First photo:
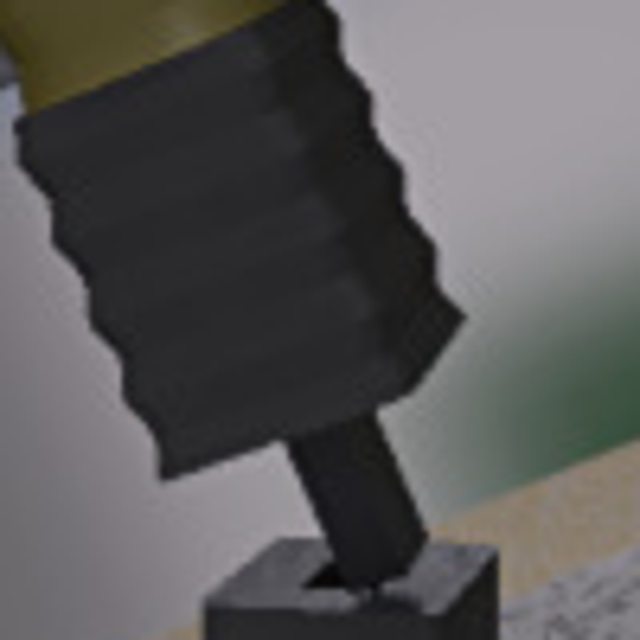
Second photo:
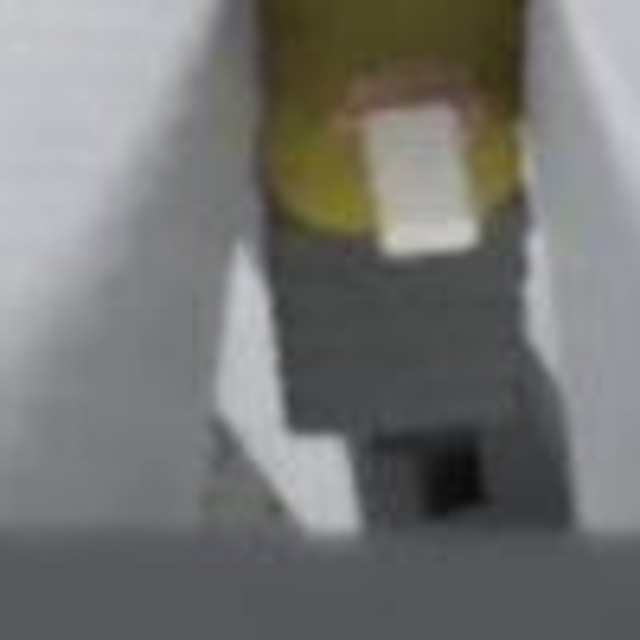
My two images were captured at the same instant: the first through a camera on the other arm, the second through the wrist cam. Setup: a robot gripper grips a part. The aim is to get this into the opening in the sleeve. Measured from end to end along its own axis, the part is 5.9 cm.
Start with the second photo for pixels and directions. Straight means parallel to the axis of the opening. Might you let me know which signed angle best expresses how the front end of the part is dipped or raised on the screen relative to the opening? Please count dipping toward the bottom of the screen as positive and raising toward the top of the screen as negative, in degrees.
+9.7°
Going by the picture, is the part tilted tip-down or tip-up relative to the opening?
tip-down
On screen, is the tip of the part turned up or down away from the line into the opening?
down
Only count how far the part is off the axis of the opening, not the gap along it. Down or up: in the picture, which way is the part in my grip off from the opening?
up
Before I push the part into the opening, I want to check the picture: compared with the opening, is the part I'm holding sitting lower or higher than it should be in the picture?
higher
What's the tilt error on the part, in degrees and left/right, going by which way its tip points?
19.0° left
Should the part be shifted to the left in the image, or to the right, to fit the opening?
It should be shifted to the right.
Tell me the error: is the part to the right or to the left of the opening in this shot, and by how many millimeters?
To the left, 4.1 millimeters
